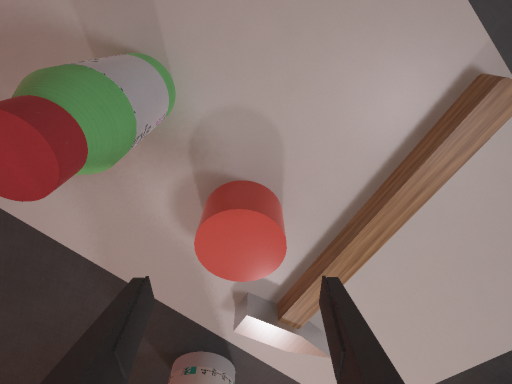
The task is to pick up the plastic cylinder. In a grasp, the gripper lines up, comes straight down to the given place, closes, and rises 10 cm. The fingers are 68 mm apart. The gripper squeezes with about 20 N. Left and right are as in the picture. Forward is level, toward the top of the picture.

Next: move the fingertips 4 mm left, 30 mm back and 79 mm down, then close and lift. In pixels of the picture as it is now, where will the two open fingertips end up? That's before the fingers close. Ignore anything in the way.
(190, 232) and (288, 232)

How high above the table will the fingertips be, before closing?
18 mm

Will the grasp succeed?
Yes

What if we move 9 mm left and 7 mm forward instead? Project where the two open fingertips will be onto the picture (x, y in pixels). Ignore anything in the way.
(127, 276) and (299, 276)

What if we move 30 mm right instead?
(225, 289) and (393, 289)
